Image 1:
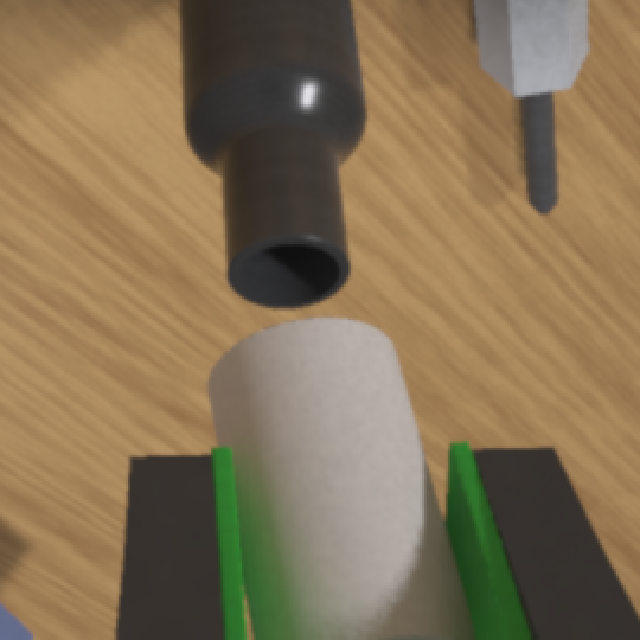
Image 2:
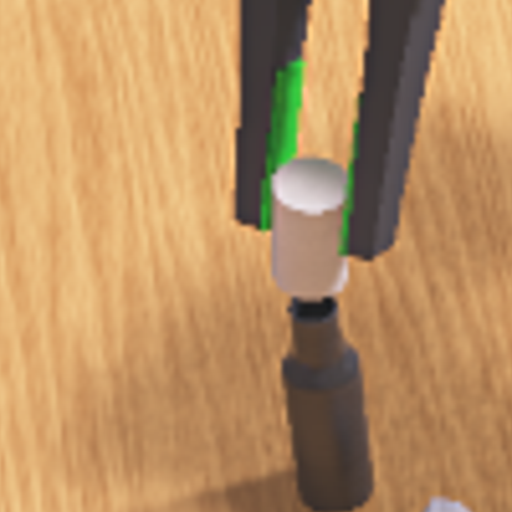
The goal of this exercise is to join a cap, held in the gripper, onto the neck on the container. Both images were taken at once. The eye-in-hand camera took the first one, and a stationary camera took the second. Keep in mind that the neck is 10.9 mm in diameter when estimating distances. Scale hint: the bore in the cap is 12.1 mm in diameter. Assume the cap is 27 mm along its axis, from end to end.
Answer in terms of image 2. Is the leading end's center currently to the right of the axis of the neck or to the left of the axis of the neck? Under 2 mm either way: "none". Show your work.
Leading end at [310, 273], neck at [313, 306]
Gap along the axis ≈ 9.9 mm
Pushed straight on, it lands at [314, 306]
Its miss has a component of 1.3 px to the right
Scale that way ≈ 4.72 px/mm
Offset = 1.3 / 4.72 = 0.3 mm
So: none
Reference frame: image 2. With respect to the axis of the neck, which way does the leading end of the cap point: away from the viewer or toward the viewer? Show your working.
Leading end at [310, 273]
20 mm back along its center line: [311, 206]
If it were straight, that would be at [301, 203]
The difference has a component of 4.3 px toward the viewer
At about 3.26 px/mm, that's 4.3 / 3.26 = 1.3 mm
Its back end leans asin(1.3 / 20) = 4° that way, so its leading end points away from the viewer
So: away
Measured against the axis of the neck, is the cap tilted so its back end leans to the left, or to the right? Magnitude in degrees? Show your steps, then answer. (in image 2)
Leading end at [310, 273]
20 mm back along its center line: [311, 206]
If it were straight, that would be at [301, 203]
The difference has a component of 9.7 px to the right
At about 4.88 px/mm, that's 9.7 / 4.88 = 2.0 mm
Its back end leans asin(2.0 / 20) = 6° that way, so its leading end points to the left
So: right, 6 degrees
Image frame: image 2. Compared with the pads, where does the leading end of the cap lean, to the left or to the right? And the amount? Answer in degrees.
left, 7 degrees
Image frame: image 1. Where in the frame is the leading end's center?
[301, 370]
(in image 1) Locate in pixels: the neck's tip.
[288, 274]
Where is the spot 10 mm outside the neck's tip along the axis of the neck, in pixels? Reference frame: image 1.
[297, 372]
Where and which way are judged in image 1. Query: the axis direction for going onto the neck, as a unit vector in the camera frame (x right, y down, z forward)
[-0.01, -0.72, 0.69]
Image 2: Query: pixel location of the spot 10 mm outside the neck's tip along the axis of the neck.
[308, 272]
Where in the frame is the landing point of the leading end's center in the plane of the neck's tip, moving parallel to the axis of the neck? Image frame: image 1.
[292, 274]
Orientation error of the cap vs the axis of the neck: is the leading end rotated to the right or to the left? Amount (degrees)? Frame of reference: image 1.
left, 7 degrees
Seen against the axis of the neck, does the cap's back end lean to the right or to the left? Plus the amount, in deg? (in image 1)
right, 7 degrees
